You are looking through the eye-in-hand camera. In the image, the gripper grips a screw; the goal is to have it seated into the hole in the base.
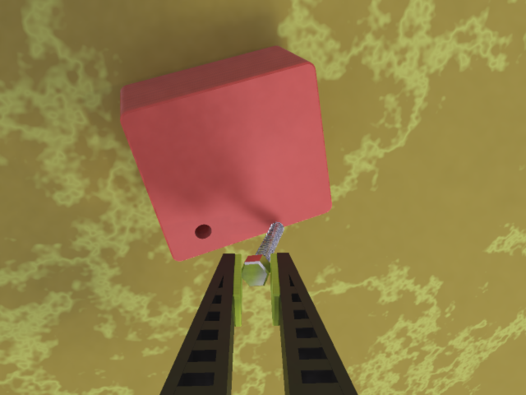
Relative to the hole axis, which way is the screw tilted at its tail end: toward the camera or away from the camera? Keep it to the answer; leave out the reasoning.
toward
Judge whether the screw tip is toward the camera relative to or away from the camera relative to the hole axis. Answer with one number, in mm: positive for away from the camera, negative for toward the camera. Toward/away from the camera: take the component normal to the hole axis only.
12
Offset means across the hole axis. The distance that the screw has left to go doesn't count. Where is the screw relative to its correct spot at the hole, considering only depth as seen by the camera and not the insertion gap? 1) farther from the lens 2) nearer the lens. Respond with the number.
1
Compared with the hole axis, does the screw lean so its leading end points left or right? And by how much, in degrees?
right, 24°
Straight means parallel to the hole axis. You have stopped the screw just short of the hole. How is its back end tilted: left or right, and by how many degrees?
Left, 24°
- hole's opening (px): [203, 231]
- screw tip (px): [277, 227]
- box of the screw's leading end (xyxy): [271, 221, 284, 233]
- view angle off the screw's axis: 25°
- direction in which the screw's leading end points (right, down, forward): [0.22, -0.31, 0.92]
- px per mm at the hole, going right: 2.4
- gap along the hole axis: 3 mm
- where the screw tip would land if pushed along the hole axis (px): [275, 224]
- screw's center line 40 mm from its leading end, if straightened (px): [312, 286]
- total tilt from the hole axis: 31°
